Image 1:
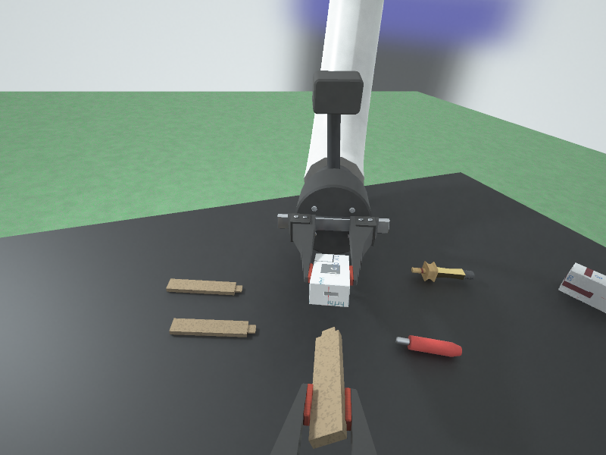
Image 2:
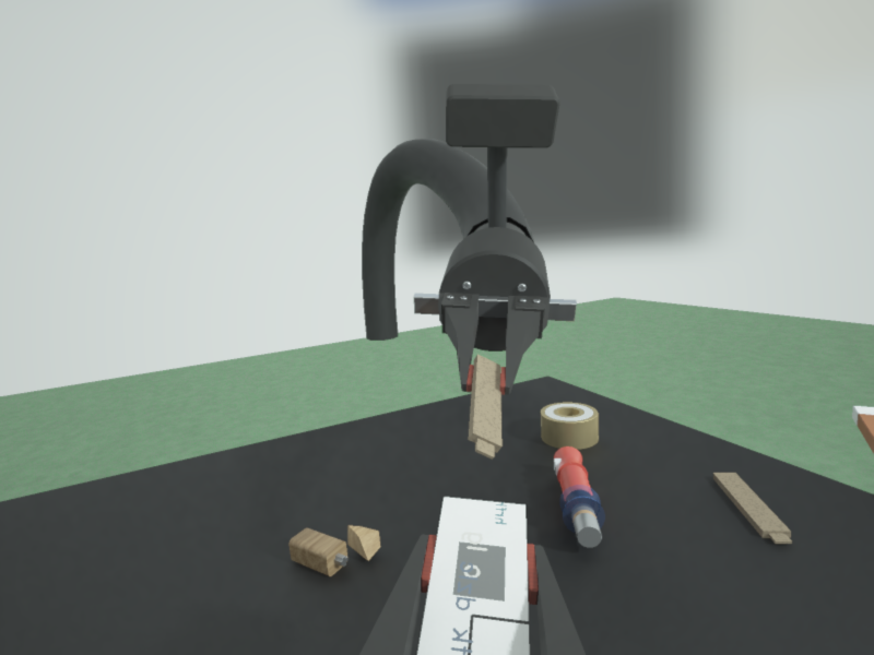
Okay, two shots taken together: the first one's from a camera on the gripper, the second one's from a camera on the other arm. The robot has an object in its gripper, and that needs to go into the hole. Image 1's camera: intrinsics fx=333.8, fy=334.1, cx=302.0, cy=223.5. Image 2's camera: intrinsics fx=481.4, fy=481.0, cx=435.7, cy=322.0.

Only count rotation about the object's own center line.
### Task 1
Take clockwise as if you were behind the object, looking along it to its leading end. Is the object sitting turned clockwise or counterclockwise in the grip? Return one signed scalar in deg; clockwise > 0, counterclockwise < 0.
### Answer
-27

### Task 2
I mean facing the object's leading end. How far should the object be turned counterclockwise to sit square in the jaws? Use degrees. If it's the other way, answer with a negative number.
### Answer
27
